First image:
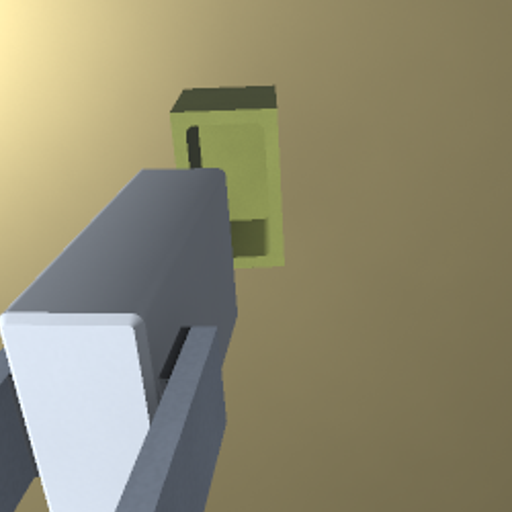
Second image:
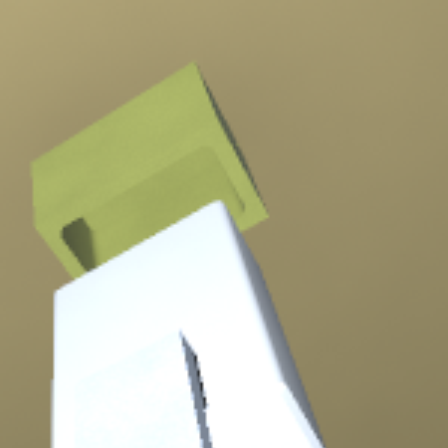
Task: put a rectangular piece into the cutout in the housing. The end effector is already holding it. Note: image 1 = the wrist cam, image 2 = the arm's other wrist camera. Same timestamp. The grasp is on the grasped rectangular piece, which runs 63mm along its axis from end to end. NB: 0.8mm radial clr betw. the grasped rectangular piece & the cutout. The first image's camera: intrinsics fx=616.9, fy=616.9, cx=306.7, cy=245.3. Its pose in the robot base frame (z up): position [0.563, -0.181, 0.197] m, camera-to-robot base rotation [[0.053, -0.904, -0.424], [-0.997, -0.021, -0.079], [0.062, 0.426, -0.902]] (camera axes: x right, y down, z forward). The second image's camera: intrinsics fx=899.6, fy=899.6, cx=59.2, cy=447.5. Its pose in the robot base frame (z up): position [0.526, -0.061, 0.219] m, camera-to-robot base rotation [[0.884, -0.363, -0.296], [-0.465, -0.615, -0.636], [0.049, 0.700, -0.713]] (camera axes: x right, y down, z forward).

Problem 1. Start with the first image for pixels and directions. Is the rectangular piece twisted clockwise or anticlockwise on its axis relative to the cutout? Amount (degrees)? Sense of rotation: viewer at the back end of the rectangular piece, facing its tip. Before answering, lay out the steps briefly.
Across its tip, its midline runs from (154, 246) to (228, 246)
Matched to the cutout, that would run from (154, 246) to (228, 246)
So it's rolled about 0°
So: 0 degrees

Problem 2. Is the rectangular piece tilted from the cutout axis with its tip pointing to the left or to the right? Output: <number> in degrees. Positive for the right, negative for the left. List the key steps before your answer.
Tip at (191, 246)
50 mm back along its center line: (120, 379)
If it were straight, that would be at (157, 381)
The difference has a component of 36.4 px to the left
At about 6.46 px/mm, that's 36.4 / 6.46 = 5.6 mm
Its back end leans asin(5.6 / 50) = 6° that way, so its tip points to the right
So: 6

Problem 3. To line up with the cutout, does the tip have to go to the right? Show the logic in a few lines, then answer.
Tip at (191, 246), cutout at (230, 194)
Gap along the axis ≈ 34.0 mm
Pushed straight in, it lands at (204, 194)
Its miss has a component of 25.8 px to the left
Scale that way ≈ 3.59 px/mm
Offset = 25.8 / 3.59 = 7.2 mm
So: yes
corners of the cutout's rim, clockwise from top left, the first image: (184, 125), (264, 122), (271, 255), (199, 259)
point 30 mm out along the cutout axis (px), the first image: (224, 238)
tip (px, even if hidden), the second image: (156, 282)
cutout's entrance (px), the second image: (152, 222)
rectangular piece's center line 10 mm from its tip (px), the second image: (160, 306)
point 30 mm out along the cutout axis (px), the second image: (169, 296)
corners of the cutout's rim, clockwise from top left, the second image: (56, 231), (209, 141), (248, 213), (101, 293)
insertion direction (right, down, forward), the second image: [-0.05, -0.70, 0.71]
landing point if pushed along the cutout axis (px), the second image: (137, 197)

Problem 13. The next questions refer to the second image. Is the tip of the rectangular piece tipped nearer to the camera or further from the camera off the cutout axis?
further

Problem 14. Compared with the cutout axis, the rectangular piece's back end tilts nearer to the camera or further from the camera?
nearer
